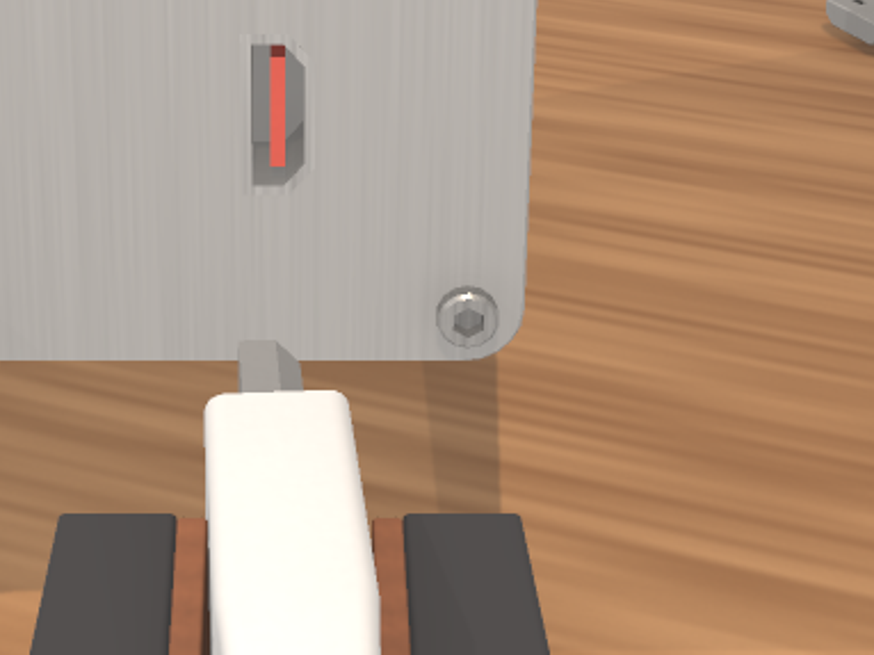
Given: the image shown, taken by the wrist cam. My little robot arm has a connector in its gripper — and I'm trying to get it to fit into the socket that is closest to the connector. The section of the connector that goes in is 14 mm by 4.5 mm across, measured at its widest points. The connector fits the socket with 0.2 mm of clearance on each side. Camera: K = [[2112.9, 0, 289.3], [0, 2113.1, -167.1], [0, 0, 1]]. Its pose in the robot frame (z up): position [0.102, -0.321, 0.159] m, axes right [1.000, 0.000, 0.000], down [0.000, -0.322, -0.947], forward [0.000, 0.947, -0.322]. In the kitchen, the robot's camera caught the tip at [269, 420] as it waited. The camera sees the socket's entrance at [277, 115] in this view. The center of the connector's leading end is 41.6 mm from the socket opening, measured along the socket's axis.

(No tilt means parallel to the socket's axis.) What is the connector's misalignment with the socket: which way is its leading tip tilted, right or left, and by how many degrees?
Left, 4 degrees
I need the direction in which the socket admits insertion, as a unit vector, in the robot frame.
[0.00, 1.00, 0.00]
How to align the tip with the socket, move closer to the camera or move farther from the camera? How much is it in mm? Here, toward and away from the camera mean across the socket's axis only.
closer, 4 mm
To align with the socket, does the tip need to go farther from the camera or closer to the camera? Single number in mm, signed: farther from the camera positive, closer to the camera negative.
-4
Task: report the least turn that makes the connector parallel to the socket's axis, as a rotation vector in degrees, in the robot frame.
[0, 0, -4]
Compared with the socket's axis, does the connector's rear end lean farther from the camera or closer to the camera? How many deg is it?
0°
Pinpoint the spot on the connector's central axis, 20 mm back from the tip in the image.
[286, 598]
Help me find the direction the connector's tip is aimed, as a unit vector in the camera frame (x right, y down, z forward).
[-0.07, -0.32, 0.95]
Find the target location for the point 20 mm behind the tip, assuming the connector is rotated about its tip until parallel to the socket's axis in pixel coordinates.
[266, 599]
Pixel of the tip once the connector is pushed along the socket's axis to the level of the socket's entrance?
[273, 157]
